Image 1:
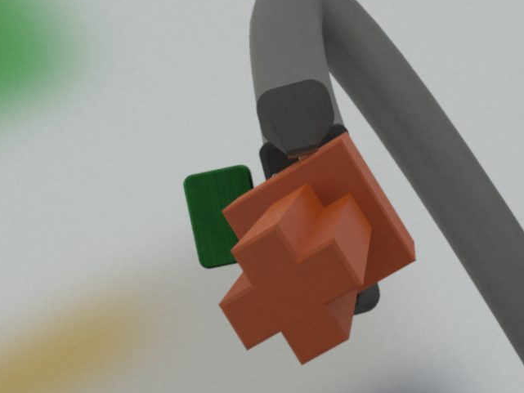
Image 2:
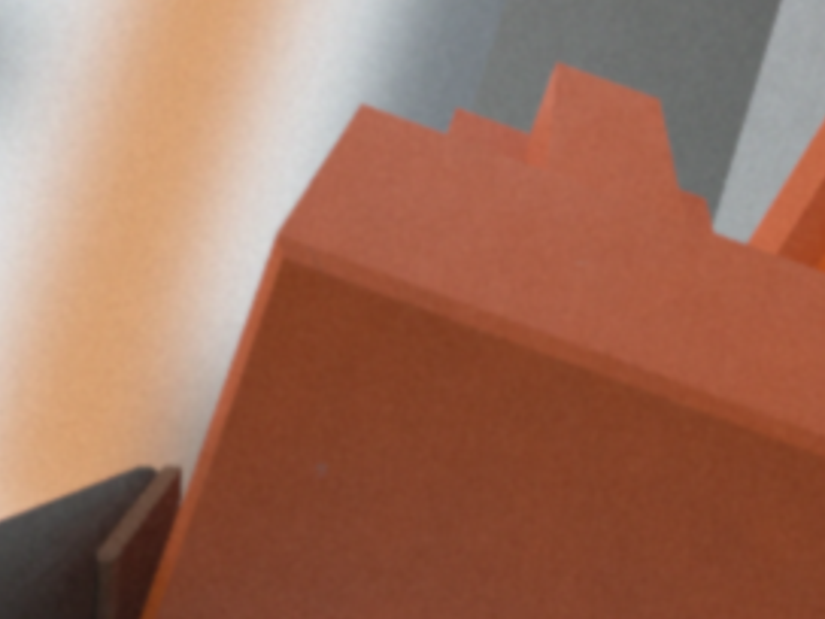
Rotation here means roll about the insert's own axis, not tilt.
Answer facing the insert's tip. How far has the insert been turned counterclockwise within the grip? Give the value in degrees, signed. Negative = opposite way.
17
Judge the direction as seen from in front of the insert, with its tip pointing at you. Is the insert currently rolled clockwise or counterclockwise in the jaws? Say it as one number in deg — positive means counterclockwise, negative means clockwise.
17
